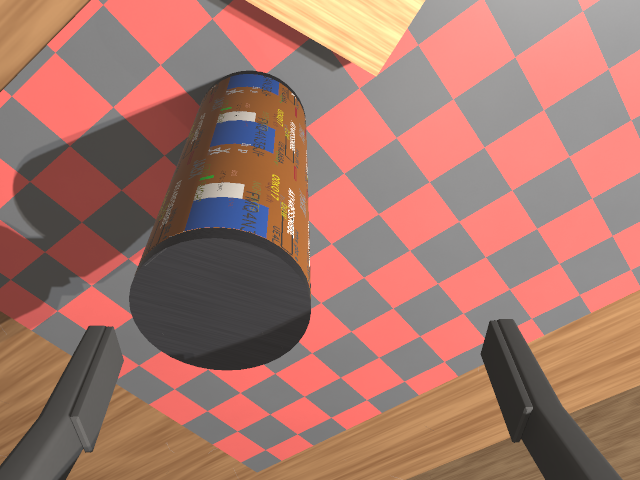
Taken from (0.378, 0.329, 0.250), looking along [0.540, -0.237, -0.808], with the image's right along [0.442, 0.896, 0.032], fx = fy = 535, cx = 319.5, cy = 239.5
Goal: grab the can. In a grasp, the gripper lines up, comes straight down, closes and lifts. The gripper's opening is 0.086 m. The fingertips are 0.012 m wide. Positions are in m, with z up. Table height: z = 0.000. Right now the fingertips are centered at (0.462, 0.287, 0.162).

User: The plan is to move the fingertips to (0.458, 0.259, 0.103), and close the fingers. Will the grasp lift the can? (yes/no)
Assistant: yes
